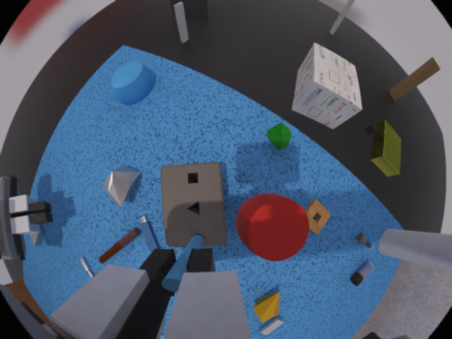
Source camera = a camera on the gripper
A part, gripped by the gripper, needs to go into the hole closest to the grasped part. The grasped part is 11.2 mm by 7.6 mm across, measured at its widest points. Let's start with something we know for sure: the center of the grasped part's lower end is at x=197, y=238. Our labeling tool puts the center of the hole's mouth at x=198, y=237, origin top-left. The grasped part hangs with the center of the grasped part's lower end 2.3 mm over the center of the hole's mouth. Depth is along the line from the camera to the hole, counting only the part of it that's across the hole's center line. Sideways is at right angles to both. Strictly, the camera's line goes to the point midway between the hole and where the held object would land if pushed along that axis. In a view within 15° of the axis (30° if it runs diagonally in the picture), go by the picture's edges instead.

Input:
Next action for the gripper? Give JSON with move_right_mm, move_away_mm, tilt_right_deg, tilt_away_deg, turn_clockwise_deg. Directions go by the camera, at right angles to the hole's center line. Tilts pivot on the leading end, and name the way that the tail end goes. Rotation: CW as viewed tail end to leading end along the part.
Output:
{"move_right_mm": 0.0, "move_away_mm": 0.0, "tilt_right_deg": 0, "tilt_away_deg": 0, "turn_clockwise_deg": 0}
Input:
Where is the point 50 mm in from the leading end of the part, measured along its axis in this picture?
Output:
x=188, y=256
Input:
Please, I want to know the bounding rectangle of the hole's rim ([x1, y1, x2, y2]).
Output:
[192, 234, 203, 241]
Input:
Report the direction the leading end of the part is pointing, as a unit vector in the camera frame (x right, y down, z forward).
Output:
[-0.07, 0.18, 0.98]
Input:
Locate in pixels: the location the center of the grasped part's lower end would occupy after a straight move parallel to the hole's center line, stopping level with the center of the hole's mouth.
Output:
x=198, y=237
